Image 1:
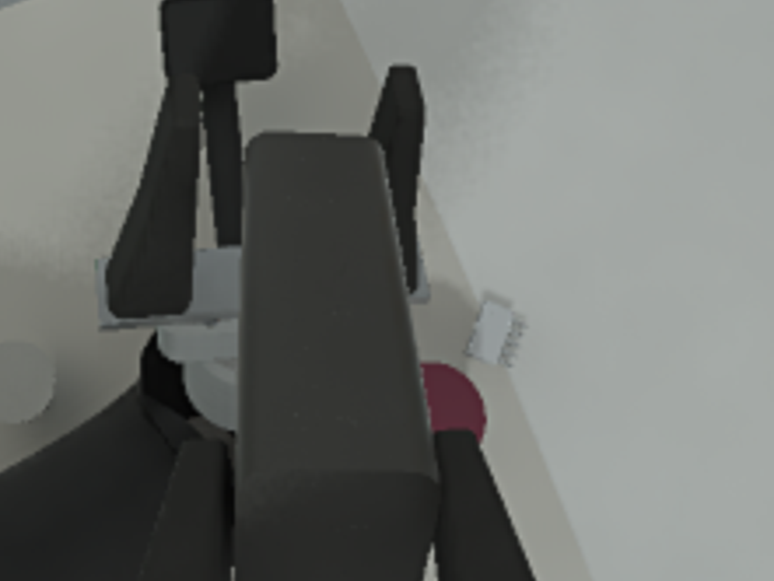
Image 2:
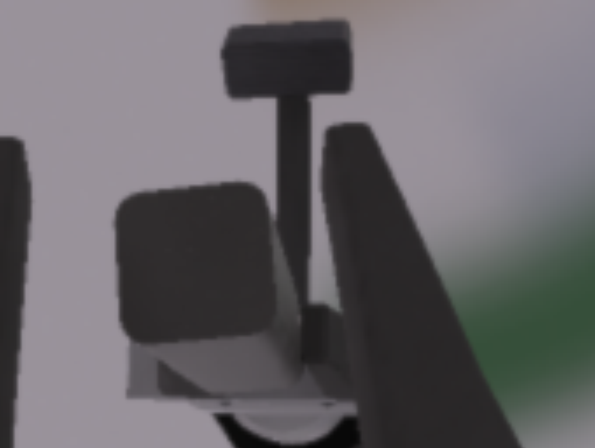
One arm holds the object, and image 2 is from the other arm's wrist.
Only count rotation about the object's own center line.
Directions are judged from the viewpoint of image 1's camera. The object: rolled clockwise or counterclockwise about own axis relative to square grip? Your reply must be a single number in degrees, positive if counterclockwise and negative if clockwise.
-6

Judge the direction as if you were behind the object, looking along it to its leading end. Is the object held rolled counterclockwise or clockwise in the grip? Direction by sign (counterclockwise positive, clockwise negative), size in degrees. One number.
-6

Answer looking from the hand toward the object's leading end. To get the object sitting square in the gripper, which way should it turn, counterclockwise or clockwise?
counterclockwise

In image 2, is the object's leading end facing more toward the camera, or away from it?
toward
